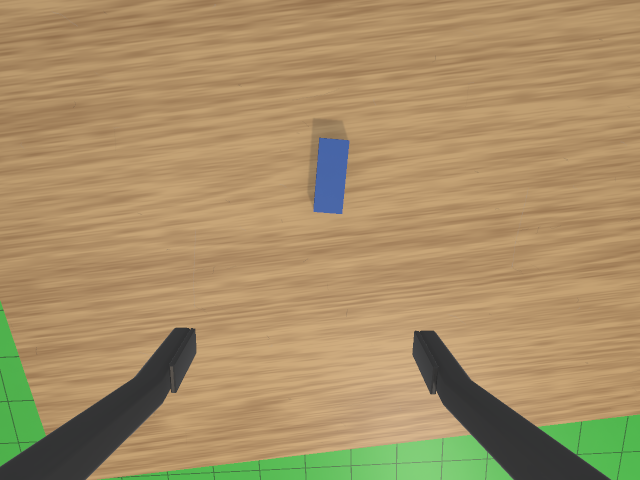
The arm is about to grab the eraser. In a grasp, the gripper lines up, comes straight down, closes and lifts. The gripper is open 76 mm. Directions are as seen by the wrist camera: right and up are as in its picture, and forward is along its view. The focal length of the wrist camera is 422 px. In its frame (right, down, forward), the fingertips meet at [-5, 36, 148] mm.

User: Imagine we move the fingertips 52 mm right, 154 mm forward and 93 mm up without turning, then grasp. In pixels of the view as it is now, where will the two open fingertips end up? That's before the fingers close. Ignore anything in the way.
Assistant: [332, 157] and [438, 160]

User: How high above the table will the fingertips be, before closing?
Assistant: 4 mm

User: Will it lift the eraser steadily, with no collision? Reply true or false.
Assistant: false

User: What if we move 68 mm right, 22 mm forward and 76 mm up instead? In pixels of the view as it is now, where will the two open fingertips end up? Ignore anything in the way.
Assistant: [381, 138] and [568, 142]

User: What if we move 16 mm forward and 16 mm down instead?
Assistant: [208, 372] and [403, 373]

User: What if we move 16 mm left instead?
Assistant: [149, 340] and [366, 342]

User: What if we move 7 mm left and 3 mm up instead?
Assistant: [176, 331] and [393, 334]

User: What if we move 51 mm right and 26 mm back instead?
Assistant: [349, 361] and [608, 364]

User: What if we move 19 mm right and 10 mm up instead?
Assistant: [251, 310] and [466, 312]

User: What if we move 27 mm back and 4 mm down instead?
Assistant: [168, 376] and [433, 378]

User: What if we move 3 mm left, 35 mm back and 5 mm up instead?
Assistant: [146, 352] and [430, 354]
